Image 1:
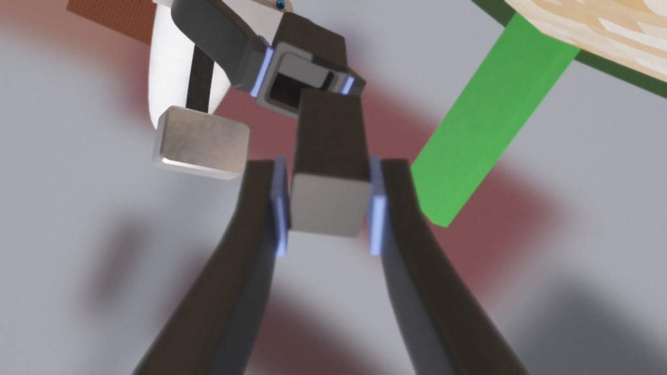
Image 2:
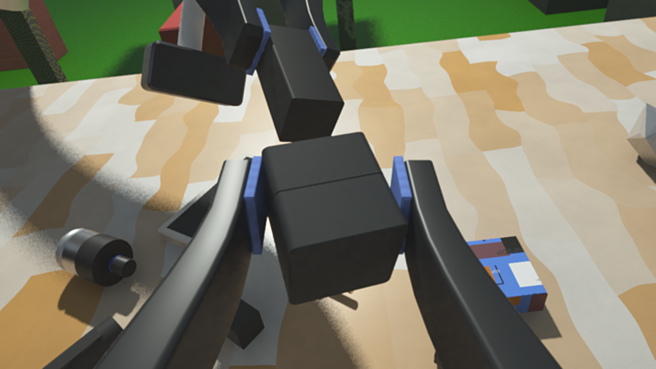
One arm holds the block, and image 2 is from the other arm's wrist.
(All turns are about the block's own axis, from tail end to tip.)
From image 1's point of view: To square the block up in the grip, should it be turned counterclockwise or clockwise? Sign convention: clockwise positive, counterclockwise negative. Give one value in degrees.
-10
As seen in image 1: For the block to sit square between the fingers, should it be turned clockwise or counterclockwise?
Counterclockwise
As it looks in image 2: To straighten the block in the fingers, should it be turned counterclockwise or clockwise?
Clockwise
